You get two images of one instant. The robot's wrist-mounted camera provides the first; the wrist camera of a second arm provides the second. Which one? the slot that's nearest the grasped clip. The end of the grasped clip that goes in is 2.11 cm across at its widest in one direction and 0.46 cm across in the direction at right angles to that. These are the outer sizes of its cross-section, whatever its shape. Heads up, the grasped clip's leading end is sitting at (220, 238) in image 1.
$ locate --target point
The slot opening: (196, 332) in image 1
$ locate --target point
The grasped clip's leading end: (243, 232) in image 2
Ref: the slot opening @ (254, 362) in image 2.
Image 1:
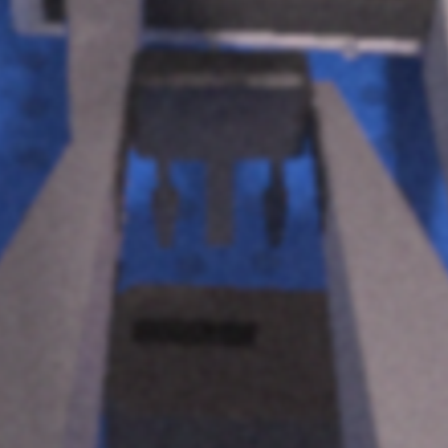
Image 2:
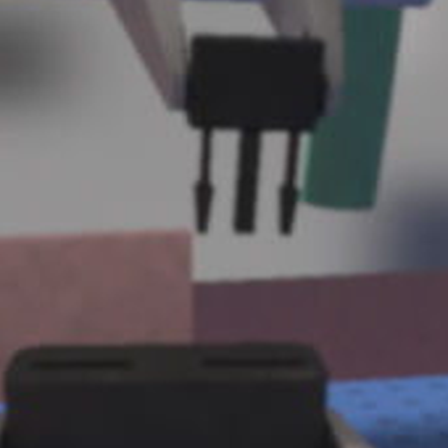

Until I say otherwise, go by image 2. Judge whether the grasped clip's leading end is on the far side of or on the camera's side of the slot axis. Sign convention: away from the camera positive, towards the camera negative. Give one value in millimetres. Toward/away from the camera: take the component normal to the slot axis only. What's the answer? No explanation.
0.8
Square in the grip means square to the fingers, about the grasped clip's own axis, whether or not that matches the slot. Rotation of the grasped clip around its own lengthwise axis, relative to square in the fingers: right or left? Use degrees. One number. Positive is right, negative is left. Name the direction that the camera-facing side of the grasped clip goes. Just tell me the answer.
0
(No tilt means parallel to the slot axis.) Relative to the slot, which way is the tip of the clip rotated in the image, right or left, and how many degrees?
Left, 3 degrees
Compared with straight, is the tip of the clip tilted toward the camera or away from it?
The tip is tilted 3° away from the camera.
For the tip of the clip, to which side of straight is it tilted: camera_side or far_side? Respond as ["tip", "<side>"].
["tip", "far_side"]
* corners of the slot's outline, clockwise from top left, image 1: (132, 316), (260, 322), (260, 348), (130, 343)
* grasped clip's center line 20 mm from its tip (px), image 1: (220, 145)
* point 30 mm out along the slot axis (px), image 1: (202, 219)
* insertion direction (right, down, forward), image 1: [-0.05, 0.69, 0.72]
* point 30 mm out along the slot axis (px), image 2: (258, 218)
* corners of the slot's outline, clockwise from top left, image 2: (202, 359), (304, 358), (308, 366), (203, 367)
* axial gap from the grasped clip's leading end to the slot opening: 27.0 mm
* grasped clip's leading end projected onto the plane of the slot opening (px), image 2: (240, 361)
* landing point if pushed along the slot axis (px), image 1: (212, 338)
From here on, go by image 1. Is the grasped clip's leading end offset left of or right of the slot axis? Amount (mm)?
2.9 mm right
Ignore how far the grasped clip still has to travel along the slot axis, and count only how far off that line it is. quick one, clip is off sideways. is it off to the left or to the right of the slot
to the right
